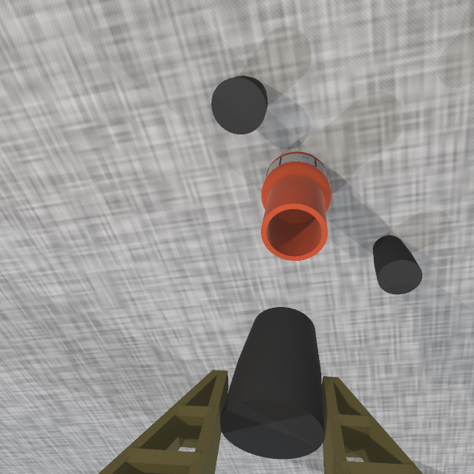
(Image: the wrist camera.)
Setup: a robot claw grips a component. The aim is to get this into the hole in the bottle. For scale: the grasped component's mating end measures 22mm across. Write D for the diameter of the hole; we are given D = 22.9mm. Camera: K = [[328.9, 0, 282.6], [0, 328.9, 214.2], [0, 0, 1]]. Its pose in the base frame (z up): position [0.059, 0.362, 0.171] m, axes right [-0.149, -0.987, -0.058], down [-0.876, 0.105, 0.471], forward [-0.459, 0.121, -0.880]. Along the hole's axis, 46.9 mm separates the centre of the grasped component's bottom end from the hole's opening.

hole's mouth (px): (294, 233)
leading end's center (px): (284, 330)
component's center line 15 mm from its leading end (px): (278, 376)
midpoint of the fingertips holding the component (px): (274, 381)
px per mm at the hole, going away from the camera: 2.1
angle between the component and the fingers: 5°
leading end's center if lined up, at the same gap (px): (289, 318)
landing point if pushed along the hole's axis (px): (290, 243)

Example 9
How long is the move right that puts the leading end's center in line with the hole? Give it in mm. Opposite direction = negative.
1

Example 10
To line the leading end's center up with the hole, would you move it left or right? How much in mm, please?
1 mm right

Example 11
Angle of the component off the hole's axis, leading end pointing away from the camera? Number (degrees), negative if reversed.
-1

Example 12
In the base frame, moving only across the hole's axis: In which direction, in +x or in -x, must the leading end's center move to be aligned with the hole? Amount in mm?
4 mm +x

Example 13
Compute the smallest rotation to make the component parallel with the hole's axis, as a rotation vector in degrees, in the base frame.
[3, 1, 0]

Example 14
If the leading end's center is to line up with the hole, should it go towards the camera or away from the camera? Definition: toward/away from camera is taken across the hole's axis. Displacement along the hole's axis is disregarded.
towards

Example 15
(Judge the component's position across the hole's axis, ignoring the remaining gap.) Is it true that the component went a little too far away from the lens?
Yes

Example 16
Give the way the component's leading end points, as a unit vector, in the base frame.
[0.01, -0.05, -1.00]

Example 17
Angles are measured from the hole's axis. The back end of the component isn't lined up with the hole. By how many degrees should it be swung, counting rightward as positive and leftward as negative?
+3°

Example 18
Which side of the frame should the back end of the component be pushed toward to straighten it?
Right

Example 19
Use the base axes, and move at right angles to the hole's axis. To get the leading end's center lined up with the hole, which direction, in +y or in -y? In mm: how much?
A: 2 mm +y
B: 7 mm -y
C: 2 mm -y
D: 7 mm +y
C
